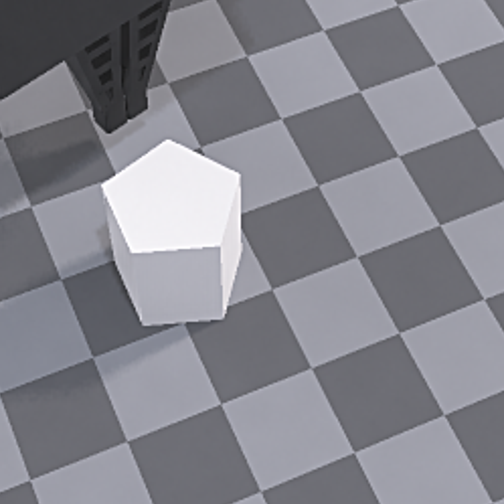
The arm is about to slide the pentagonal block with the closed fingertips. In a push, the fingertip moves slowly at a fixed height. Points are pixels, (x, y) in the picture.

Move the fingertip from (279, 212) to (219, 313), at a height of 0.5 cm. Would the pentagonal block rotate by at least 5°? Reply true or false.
true
